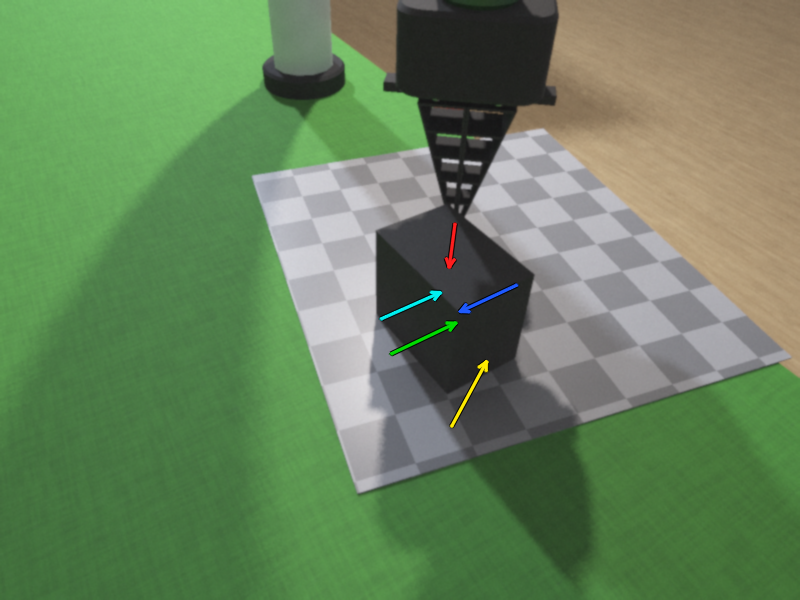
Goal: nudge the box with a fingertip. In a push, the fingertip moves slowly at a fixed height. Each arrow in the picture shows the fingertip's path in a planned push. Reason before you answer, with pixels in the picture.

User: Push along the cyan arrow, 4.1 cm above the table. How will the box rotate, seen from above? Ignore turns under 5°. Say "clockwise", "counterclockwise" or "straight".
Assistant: Center of mass: (447, 296)
Path: (381, 318) to (440, 292)
The line of the push goes through the center of mass.
That leaves almost no lever to turn it.
Answer: straight
